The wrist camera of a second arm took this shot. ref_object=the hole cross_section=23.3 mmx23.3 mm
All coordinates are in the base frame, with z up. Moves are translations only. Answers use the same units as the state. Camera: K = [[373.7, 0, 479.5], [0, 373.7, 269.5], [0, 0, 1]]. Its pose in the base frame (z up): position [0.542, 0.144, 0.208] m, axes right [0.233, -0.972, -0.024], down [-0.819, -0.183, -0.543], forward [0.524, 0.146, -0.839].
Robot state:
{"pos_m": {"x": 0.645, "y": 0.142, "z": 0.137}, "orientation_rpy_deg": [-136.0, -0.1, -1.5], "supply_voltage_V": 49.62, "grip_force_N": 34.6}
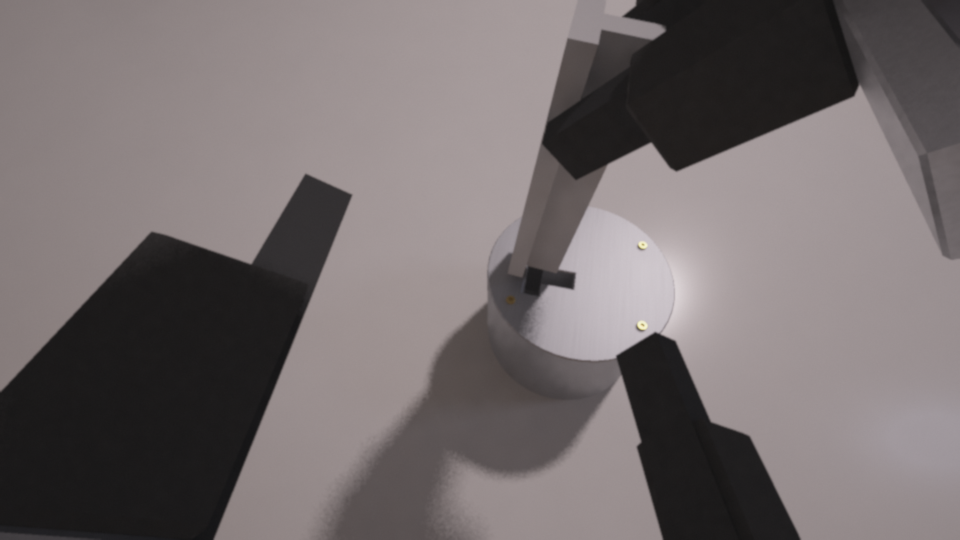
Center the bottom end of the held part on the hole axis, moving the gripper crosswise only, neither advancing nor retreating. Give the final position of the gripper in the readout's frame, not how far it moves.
{"x": 0.642, "y": 0.134, "z": 0.137}
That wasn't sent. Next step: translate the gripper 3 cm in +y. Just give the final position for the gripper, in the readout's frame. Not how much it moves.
{"x": 0.645, "y": 0.172, "z": 0.137}
